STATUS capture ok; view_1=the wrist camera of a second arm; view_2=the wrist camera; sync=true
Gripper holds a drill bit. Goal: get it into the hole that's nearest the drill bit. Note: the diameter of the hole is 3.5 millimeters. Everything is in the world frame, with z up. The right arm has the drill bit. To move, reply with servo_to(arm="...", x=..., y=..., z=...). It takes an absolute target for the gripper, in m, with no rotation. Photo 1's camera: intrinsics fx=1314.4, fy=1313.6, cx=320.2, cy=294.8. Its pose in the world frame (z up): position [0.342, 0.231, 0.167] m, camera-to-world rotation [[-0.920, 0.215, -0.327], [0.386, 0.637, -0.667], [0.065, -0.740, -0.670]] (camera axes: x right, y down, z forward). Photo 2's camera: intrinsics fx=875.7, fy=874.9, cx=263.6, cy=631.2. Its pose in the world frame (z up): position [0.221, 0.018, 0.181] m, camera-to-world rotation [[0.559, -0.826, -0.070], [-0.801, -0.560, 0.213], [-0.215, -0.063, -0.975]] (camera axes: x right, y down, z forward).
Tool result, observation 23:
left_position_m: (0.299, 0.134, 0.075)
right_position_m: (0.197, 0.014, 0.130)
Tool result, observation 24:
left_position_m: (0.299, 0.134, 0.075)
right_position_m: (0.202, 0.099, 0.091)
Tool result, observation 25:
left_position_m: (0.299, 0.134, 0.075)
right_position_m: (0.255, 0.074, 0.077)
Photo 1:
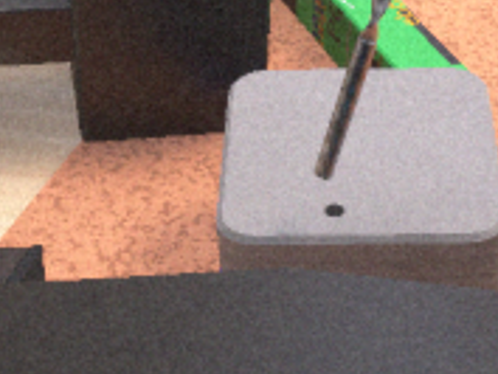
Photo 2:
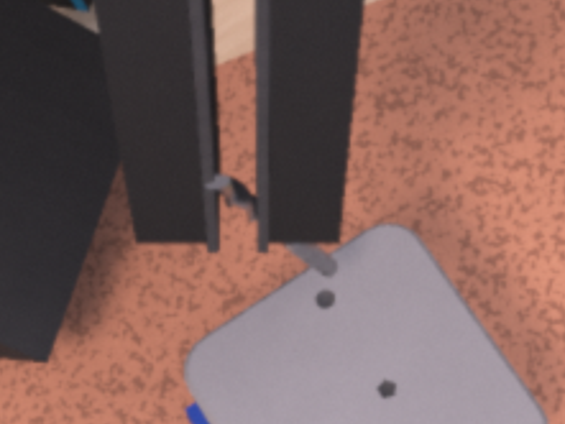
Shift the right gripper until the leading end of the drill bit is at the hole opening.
servo_to(arm="right", x=0.252, y=0.074, z=0.069)

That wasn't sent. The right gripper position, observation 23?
(0.197, 0.014, 0.130)

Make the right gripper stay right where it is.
servo_to(arm="right", x=0.255, y=0.074, z=0.077)
